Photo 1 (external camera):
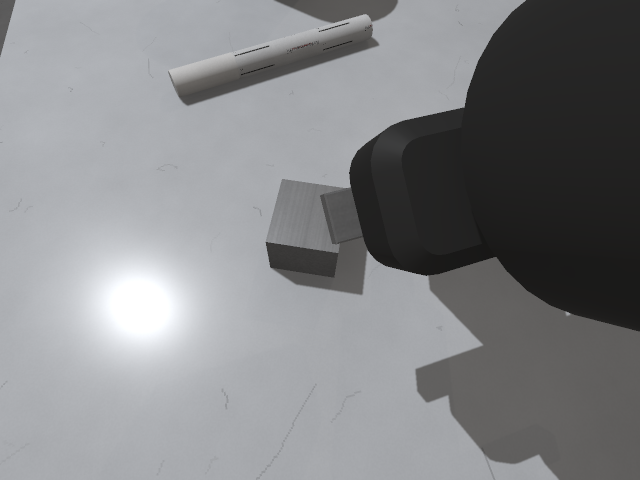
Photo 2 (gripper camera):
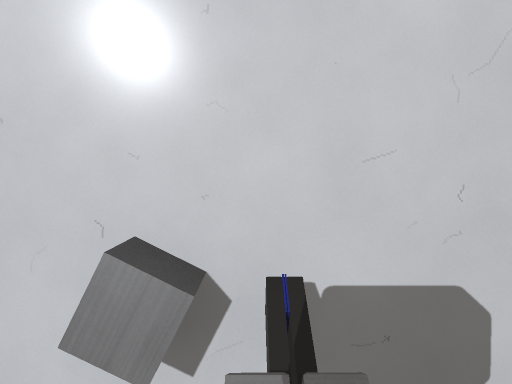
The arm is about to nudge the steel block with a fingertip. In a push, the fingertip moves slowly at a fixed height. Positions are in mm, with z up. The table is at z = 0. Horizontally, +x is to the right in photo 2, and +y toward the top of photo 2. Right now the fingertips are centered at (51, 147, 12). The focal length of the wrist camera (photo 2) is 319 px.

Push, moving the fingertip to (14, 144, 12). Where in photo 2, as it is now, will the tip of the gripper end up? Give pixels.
(178, 299)

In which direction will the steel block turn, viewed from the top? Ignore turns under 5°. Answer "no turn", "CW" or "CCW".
CCW
